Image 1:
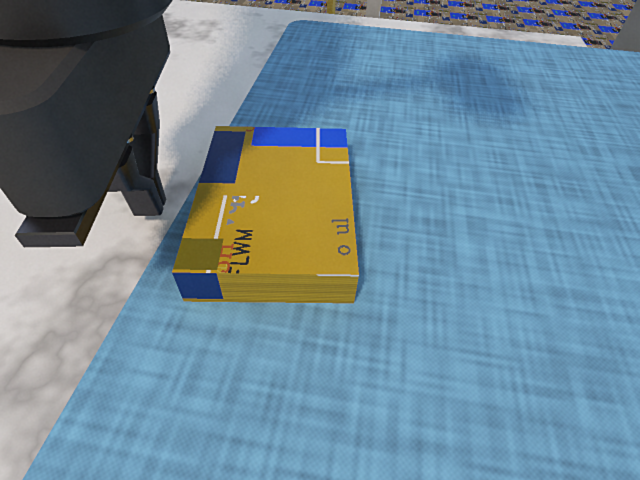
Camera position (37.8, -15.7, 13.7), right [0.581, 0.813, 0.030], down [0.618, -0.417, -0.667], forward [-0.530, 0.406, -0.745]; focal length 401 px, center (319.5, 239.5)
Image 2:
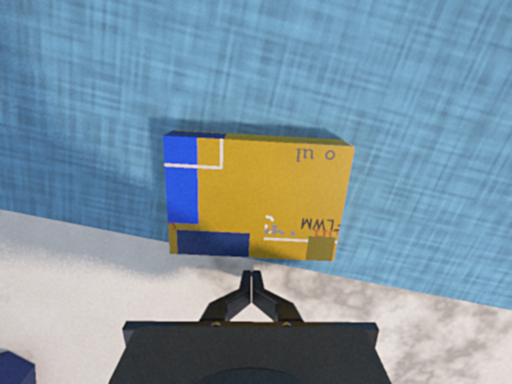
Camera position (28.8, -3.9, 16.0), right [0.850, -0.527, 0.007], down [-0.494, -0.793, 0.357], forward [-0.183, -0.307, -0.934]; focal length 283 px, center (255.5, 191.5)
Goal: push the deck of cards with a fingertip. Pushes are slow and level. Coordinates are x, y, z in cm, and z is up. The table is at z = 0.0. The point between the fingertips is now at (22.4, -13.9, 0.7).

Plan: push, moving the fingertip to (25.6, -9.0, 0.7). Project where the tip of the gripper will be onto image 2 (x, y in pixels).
(253, 196)

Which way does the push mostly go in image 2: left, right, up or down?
up

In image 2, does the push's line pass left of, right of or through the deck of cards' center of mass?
Through it

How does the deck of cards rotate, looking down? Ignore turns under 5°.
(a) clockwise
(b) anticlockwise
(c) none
c
